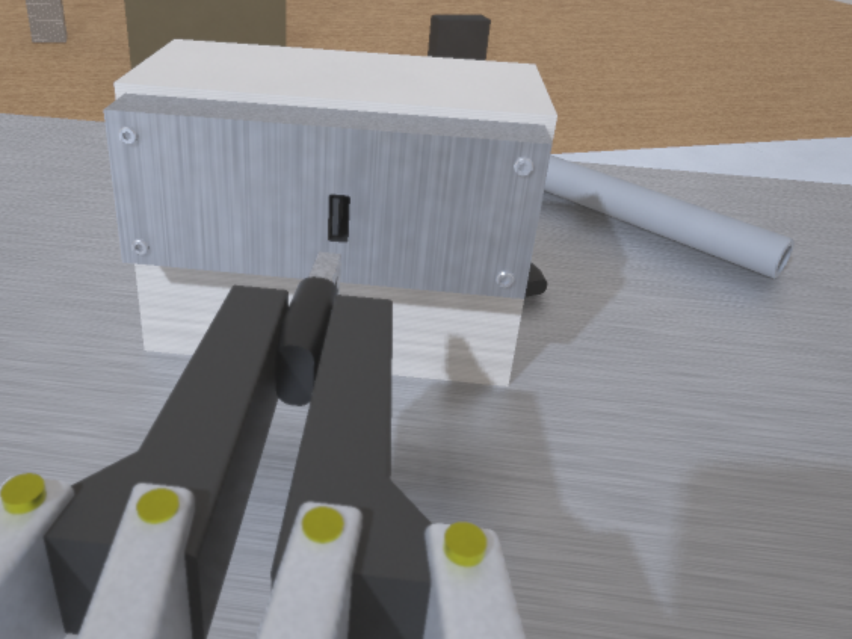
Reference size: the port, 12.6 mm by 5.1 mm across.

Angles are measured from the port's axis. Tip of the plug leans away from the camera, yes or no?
Yes
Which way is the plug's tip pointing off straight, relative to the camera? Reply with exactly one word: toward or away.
away
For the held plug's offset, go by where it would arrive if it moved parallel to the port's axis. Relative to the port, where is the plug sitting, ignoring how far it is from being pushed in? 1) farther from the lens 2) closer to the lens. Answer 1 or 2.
2
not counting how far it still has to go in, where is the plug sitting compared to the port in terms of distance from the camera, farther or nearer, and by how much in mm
nearer, 5 mm
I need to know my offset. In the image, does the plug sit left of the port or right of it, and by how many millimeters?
Right of it, 1 mm
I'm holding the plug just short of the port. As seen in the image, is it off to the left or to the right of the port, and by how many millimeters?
To the right, 1 mm
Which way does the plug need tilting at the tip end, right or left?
Left
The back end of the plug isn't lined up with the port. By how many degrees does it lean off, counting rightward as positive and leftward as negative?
-2.5°
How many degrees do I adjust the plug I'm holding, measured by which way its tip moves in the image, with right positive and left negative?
-2.5°
